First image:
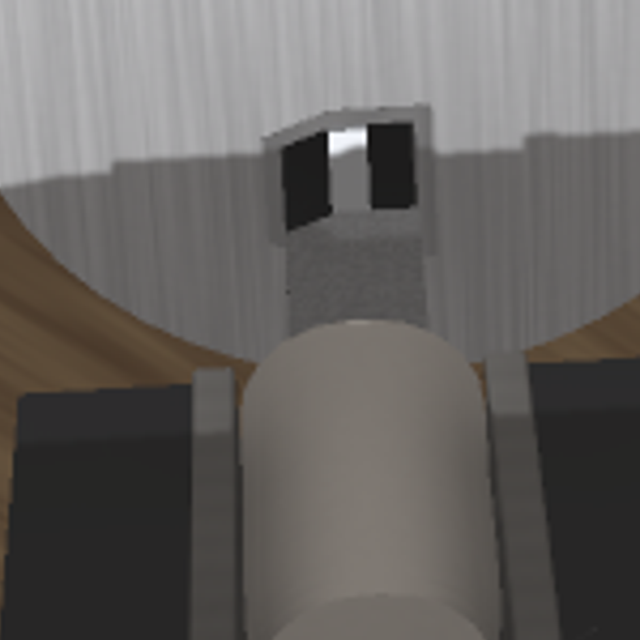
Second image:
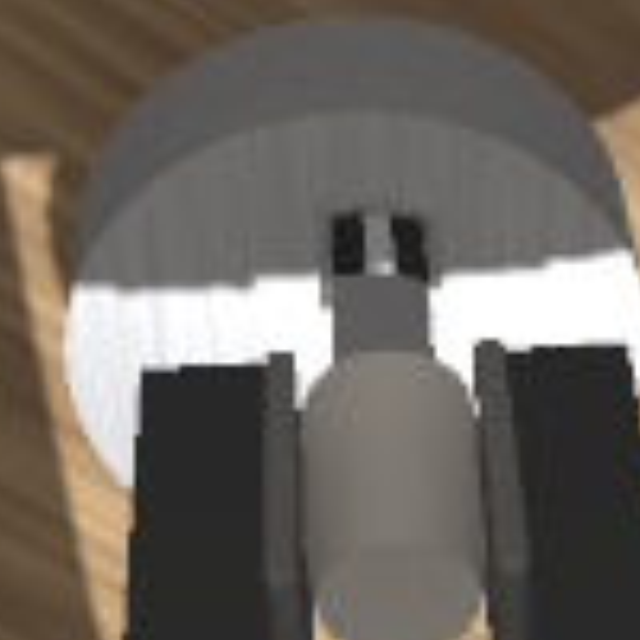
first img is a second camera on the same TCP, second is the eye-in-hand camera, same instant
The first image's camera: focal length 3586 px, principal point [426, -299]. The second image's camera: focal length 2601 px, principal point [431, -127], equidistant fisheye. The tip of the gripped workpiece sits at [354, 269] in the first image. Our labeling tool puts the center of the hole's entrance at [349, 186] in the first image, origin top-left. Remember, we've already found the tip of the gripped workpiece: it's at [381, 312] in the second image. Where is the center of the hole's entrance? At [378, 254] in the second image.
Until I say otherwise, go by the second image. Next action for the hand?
It's lined up and straight, so push it straight in.
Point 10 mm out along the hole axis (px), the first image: [355, 291]
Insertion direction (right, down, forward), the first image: [-0.05, -0.45, 0.89]
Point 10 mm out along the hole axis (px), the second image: [383, 329]
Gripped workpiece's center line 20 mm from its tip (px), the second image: [391, 480]
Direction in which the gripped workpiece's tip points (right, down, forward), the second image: [-0.05, -0.45, 0.89]
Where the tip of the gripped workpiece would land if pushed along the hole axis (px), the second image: [378, 253]
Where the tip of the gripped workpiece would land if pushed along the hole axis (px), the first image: [350, 186]
